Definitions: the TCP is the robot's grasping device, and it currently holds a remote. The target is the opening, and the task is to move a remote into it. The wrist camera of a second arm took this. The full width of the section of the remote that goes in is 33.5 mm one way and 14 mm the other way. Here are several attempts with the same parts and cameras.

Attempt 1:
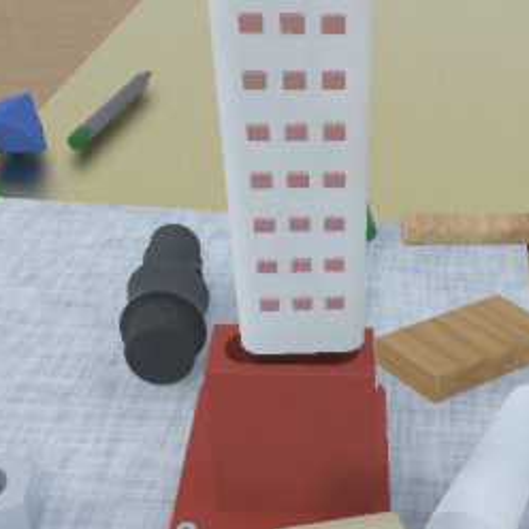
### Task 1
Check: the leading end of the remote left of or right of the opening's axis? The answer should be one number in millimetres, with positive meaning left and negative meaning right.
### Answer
-3.1
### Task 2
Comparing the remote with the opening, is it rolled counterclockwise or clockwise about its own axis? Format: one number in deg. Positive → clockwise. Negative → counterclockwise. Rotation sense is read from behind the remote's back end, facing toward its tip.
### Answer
-5
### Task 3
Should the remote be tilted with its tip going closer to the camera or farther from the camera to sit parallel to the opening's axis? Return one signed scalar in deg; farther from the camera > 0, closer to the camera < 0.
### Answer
-11
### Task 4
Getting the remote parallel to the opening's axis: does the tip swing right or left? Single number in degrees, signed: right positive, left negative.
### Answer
0

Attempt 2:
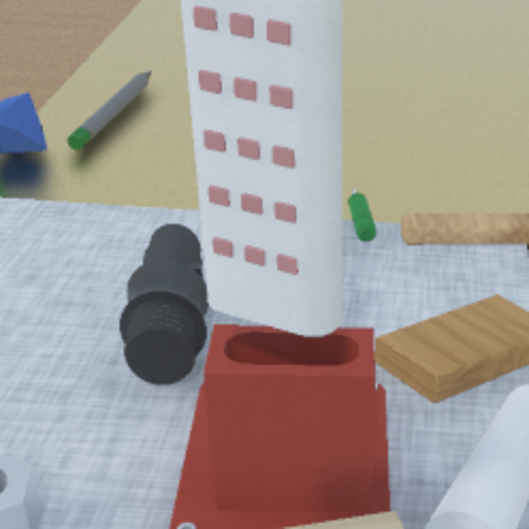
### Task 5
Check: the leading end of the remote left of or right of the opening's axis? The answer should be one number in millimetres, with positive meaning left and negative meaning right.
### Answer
4.0
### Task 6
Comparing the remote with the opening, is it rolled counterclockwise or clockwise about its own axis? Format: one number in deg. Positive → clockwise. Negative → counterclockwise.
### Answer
27
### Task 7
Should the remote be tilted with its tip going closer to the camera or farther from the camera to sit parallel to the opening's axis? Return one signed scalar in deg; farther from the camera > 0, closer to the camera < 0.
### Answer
0
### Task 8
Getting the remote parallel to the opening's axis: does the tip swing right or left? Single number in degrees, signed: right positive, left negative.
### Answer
0

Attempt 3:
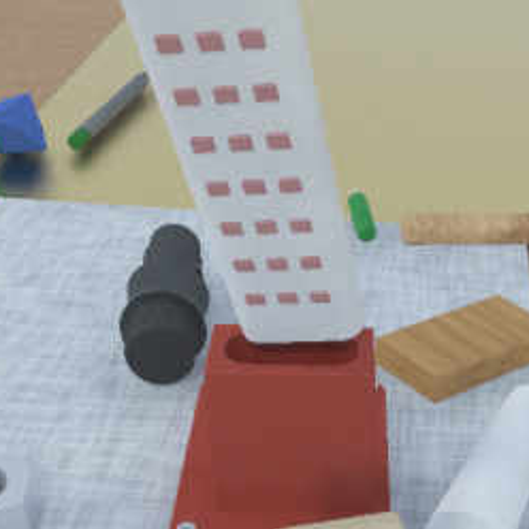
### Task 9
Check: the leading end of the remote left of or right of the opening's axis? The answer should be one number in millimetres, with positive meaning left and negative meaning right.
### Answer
-3.4
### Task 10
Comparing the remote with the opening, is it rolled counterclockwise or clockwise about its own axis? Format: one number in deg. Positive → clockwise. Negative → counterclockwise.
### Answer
6
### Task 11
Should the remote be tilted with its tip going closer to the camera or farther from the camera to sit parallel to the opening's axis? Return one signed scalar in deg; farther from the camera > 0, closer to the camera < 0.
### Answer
-19
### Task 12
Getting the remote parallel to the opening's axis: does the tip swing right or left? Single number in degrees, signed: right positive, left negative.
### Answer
-10

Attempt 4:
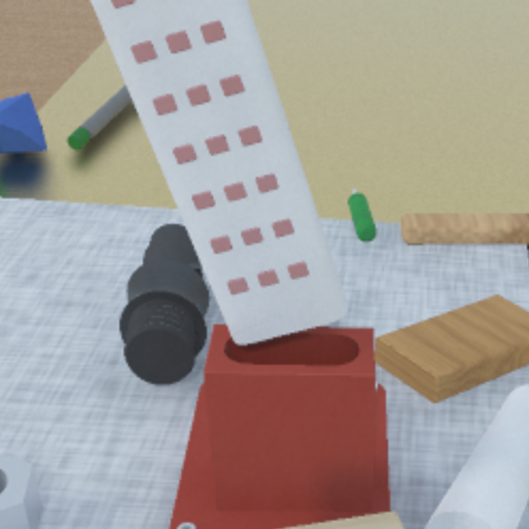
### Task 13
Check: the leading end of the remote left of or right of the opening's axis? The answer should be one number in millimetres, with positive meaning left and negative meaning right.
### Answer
0.2
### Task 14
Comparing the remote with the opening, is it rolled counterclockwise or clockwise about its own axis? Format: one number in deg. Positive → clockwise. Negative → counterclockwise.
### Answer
0
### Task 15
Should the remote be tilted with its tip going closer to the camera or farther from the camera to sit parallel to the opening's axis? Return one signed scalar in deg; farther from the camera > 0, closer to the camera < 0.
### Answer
3
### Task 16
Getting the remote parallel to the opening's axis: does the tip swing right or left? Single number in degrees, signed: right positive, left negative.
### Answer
-17

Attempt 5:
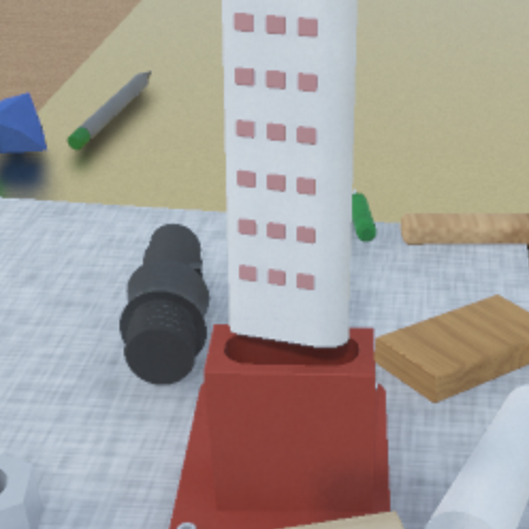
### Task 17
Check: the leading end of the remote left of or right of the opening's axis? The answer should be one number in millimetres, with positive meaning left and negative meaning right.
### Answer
0.8
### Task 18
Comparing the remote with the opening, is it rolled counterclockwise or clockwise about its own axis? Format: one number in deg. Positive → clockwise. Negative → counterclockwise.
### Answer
23
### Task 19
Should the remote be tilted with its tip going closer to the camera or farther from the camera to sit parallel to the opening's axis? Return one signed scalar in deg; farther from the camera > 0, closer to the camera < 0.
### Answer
13
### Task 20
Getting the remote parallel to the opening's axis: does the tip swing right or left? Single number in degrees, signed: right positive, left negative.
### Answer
2

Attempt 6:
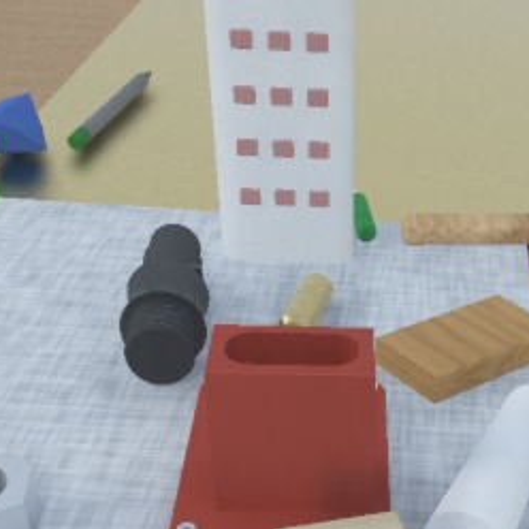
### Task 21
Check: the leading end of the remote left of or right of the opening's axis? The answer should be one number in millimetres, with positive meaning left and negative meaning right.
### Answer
0.0
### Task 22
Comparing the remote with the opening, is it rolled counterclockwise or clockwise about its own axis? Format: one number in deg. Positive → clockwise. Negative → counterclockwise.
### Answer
0
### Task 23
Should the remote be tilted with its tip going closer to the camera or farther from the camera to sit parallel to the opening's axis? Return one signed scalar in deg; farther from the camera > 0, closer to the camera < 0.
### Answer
0
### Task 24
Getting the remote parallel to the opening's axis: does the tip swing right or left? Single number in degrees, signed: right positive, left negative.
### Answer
0

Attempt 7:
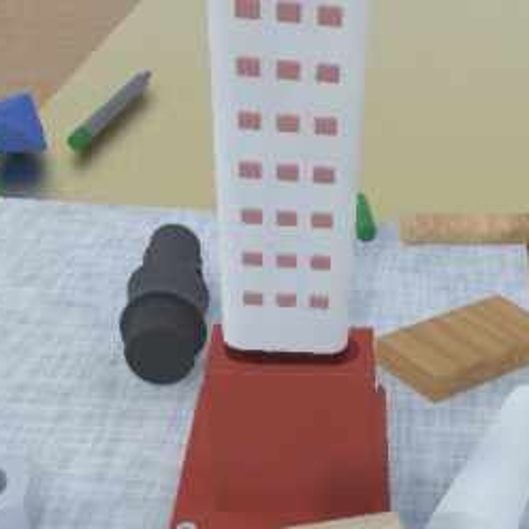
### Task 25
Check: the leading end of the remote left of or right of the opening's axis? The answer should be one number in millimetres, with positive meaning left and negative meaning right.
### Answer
1.5
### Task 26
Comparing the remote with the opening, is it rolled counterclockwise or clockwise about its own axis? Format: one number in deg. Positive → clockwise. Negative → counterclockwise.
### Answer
-2
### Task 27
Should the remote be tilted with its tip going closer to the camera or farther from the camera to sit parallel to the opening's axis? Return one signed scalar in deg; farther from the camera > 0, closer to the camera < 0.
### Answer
-10
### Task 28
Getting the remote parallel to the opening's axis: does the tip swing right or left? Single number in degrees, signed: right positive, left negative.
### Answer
2

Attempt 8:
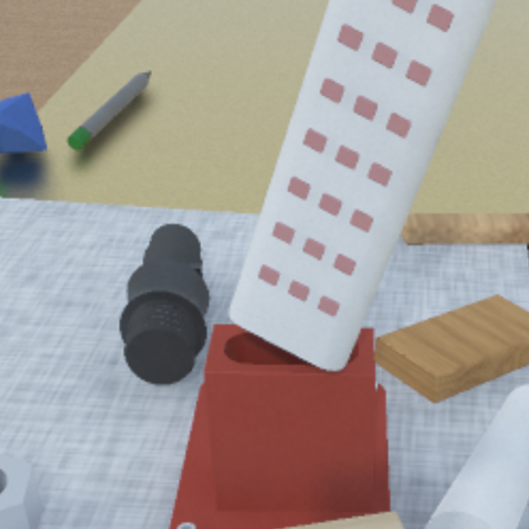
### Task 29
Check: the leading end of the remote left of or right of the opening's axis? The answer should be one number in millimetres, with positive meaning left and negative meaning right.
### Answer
0.8
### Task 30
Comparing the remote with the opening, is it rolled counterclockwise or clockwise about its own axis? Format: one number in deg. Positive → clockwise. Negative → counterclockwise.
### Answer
19
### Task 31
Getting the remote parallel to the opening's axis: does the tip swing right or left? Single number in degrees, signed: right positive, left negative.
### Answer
19
